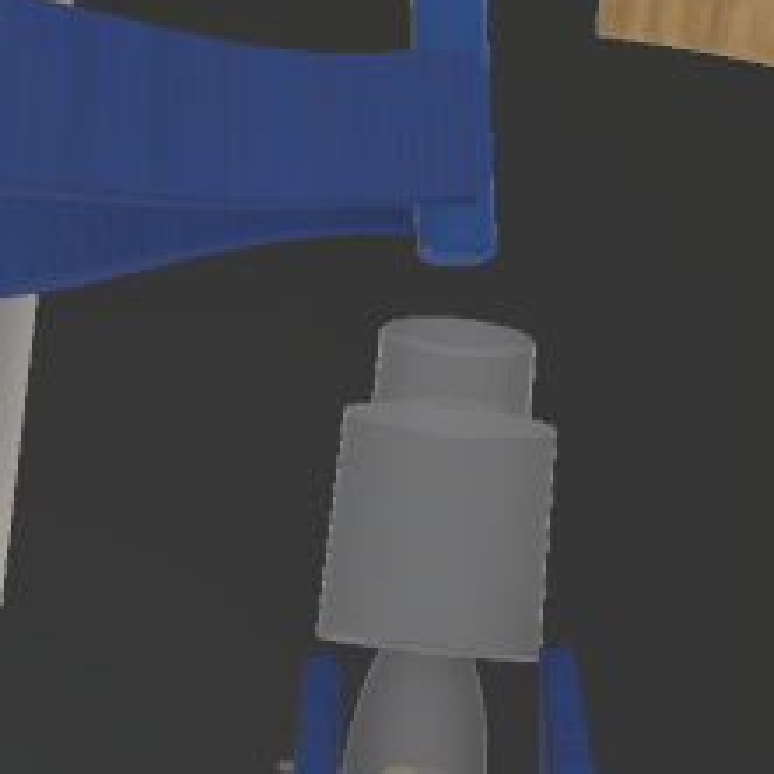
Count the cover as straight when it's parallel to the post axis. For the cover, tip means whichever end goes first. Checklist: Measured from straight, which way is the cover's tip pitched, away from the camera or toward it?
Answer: The tip is pitched 4° away from the camera.

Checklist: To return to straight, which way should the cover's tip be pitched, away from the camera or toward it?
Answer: The tip should be pitched 4° toward the camera.

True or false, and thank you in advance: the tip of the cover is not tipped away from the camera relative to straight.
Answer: False

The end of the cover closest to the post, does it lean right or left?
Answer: It leans right.

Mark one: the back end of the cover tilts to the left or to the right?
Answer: left
